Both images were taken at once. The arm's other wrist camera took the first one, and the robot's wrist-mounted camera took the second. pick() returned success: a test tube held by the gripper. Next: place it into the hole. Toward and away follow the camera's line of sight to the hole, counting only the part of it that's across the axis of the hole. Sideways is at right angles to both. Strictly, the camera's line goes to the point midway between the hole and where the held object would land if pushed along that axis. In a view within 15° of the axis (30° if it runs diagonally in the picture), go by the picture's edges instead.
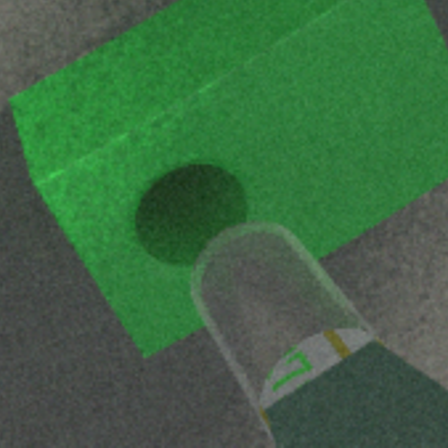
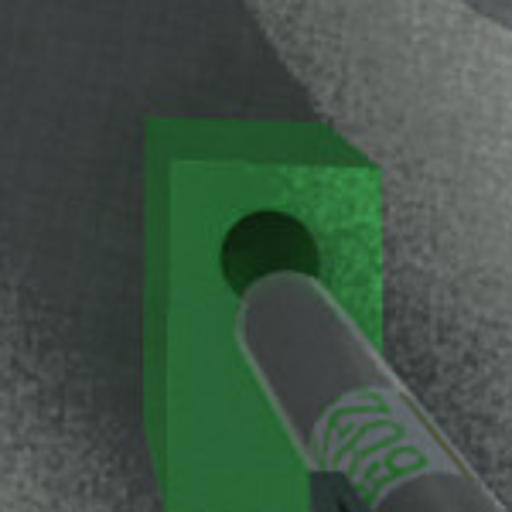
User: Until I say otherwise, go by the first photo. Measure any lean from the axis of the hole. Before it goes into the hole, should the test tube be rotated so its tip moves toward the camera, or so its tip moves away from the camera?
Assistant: It should be rotated so its tip moves toward the camera.
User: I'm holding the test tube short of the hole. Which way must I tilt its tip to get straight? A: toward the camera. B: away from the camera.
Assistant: A
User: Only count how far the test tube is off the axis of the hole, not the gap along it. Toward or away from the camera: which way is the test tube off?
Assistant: Away from the camera
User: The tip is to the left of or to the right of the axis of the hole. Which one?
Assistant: right
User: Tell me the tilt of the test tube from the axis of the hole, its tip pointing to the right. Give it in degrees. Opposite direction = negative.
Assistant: -3
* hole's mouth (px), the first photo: [194, 221]
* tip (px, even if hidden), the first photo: [246, 273]
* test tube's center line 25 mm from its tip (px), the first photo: [312, 368]
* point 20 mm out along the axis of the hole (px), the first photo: [233, 298]
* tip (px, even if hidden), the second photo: [284, 320]
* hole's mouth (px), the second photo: [272, 264]
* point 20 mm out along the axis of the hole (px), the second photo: [309, 319]
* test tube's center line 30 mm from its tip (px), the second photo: [373, 451]
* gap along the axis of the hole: 13.9 mm
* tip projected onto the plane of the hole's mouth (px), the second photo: [260, 281]
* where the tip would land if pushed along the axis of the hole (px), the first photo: [218, 221]
